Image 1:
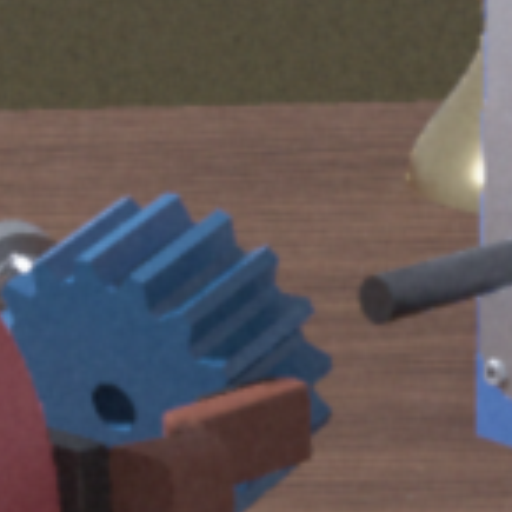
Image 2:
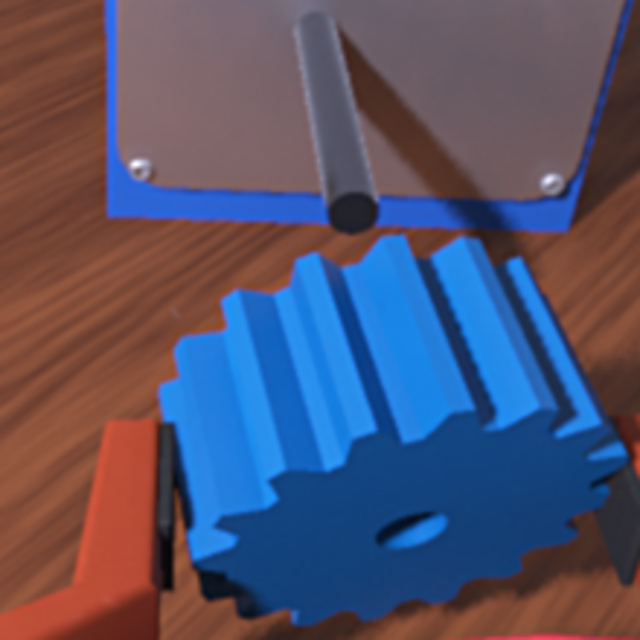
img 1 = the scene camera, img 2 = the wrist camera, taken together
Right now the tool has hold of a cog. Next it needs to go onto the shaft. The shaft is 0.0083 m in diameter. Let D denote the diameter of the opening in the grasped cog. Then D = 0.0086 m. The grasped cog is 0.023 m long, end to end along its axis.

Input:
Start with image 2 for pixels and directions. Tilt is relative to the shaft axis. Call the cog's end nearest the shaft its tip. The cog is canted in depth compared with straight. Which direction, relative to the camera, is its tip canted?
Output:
Toward the camera
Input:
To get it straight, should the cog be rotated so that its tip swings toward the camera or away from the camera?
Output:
Away from the camera
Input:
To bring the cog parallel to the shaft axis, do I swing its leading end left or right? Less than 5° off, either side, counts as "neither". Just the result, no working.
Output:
right
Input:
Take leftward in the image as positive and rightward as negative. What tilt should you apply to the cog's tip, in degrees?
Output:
-7°
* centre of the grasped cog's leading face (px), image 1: (200, 339)
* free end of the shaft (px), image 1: (375, 300)
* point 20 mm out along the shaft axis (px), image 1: (286, 325)
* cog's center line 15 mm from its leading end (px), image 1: (144, 382)
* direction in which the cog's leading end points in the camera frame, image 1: [0.63, -0.52, 0.58]
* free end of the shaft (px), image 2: (353, 213)
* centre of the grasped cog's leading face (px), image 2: (355, 365)
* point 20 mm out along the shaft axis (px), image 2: (370, 294)
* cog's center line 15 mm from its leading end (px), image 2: (389, 468)
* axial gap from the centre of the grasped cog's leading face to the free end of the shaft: 35.1 mm
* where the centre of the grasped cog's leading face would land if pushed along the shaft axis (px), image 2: (328, 212)
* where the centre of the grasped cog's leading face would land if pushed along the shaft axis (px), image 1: (359, 295)
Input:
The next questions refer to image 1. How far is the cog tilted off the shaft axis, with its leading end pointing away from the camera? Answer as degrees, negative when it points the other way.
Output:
5
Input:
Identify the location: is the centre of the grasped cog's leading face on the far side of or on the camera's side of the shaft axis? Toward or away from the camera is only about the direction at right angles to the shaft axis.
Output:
far side
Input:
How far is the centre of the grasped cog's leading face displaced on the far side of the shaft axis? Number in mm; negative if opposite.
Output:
3.6
